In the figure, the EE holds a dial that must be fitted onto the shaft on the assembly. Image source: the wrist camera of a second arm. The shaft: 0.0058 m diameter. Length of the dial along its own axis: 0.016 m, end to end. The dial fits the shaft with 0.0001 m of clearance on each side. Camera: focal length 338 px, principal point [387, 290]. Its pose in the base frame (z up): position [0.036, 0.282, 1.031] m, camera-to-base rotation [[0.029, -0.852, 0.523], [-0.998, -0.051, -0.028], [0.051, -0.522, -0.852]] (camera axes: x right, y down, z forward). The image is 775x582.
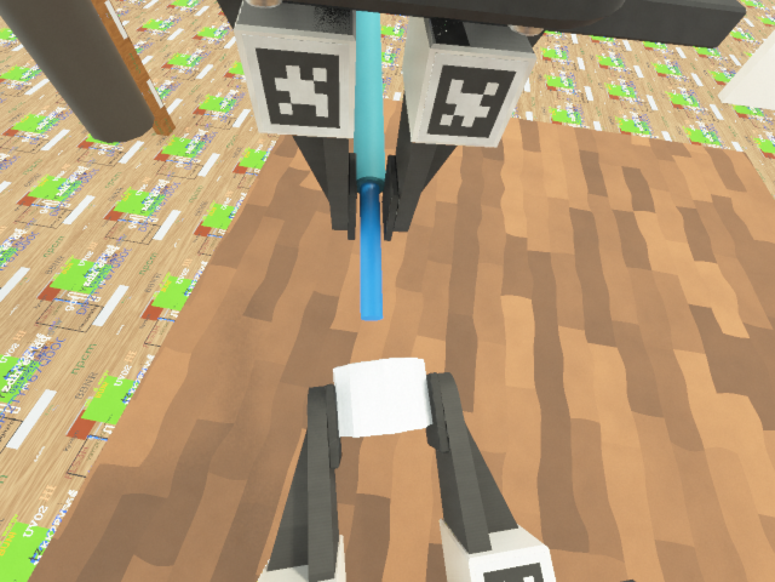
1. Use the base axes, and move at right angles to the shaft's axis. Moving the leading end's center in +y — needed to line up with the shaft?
Yes
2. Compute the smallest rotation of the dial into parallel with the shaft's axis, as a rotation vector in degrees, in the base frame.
[1, 0, -5]
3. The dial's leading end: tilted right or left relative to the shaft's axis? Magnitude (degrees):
Left, 5 degrees
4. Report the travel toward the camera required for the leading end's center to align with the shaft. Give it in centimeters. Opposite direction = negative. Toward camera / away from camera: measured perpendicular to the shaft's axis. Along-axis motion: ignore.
+0.41
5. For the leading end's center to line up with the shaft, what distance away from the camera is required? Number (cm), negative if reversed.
-0.41
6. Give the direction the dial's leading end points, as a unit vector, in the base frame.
[0.96, 0.15, 0.24]
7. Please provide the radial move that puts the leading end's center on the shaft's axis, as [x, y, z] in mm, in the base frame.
[-1.1, 1.6, 3.9]
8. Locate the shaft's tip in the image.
[371, 318]
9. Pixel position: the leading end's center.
[378, 364]
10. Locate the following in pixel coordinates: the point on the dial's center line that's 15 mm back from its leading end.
[384, 425]
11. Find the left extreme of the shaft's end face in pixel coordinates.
[360, 318]
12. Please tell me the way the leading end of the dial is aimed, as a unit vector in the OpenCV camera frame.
[-0.11, -0.95, 0.29]
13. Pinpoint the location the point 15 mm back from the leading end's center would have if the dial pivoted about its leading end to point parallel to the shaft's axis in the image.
[379, 426]
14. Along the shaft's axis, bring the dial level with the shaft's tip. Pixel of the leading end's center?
[377, 321]
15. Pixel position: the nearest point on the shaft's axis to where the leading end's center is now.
[372, 362]
